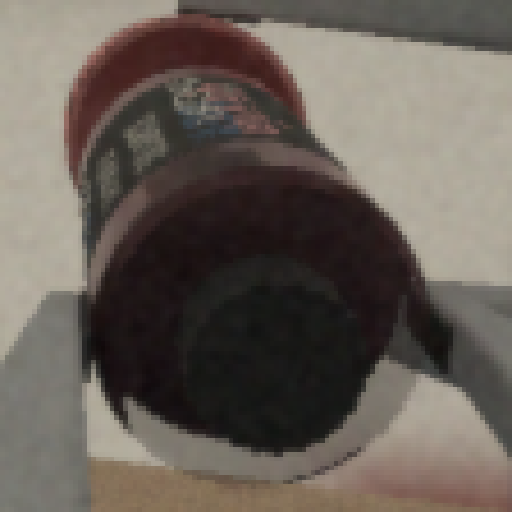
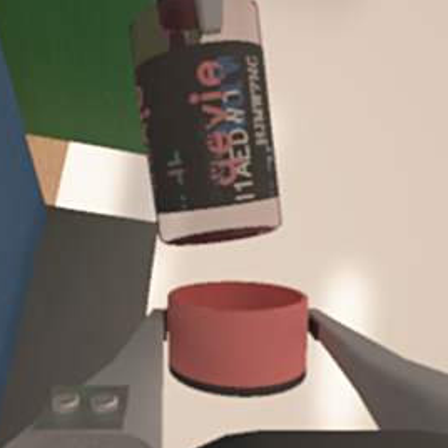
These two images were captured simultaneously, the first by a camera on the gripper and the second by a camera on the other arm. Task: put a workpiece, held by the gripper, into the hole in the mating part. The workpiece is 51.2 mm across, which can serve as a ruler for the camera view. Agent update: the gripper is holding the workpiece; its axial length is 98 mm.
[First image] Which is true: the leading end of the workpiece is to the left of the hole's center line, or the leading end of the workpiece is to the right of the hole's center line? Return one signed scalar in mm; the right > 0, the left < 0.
-1
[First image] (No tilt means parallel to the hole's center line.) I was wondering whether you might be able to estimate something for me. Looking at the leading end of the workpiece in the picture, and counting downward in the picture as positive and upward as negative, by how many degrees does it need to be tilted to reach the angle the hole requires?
+8°
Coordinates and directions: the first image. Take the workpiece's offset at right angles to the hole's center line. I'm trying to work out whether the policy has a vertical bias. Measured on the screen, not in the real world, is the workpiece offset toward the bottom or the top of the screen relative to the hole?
Bottom
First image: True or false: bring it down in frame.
False
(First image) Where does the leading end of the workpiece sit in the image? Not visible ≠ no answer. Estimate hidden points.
(195, 181)
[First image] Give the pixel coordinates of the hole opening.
(187, 139)
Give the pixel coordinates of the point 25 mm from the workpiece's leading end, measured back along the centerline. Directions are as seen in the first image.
(210, 215)
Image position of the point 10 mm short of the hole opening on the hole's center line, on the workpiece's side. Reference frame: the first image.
(192, 144)
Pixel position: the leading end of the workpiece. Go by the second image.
(220, 235)
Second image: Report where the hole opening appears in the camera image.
(236, 293)
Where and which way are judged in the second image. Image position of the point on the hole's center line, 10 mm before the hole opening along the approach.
(236, 270)
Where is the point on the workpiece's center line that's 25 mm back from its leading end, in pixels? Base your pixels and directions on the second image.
(212, 175)
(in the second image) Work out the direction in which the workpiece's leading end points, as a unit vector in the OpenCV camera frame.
[0.15, 0.98, 0.14]
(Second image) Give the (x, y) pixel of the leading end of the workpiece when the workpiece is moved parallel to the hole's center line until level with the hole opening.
(220, 294)
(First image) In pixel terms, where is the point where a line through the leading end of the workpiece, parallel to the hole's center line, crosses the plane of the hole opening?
(183, 167)
